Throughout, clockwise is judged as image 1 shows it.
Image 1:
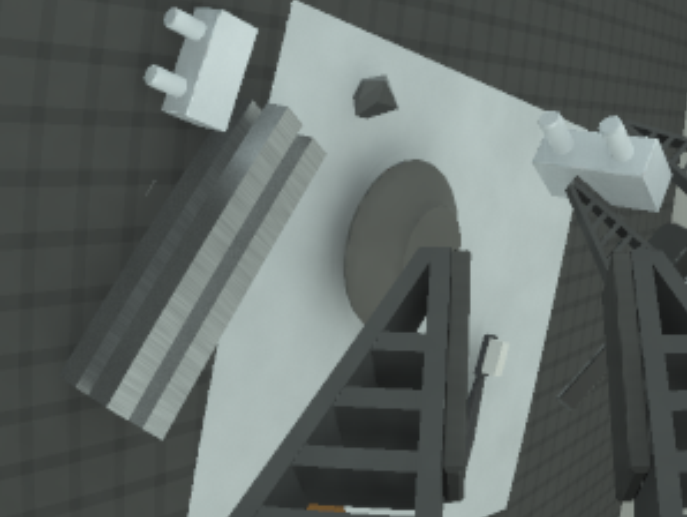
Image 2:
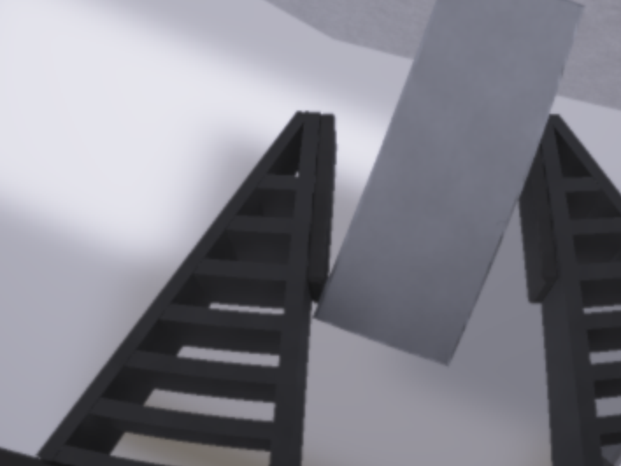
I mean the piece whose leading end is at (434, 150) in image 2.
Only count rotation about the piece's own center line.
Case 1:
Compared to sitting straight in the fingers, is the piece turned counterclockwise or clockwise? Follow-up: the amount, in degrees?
Counterclockwise, 20°
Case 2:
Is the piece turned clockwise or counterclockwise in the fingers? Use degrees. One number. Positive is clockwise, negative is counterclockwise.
-20
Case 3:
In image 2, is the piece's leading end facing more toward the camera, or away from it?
Away
